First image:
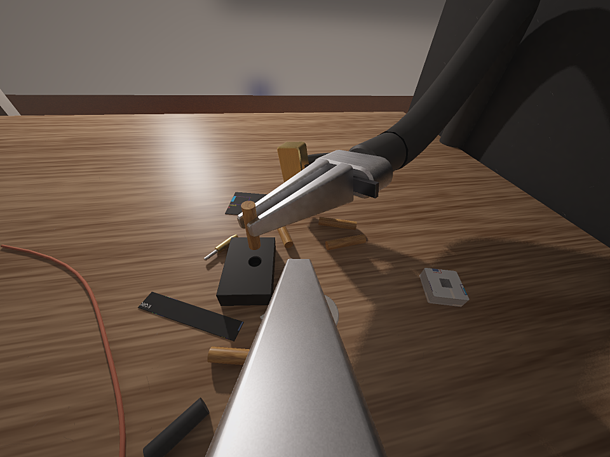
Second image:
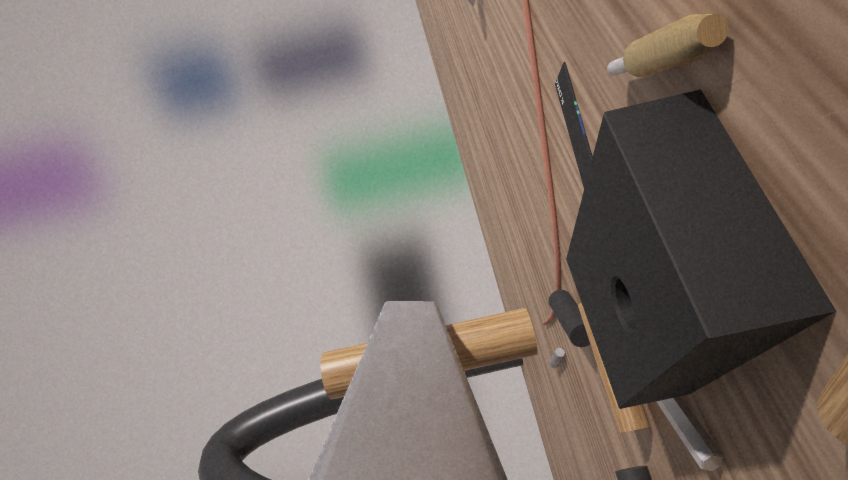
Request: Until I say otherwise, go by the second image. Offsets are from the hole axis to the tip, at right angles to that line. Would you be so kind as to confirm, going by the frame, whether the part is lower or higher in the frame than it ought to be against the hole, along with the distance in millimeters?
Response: Lower, 1.6 mm
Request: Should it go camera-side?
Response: No.
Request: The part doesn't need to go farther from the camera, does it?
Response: Yes, it does.
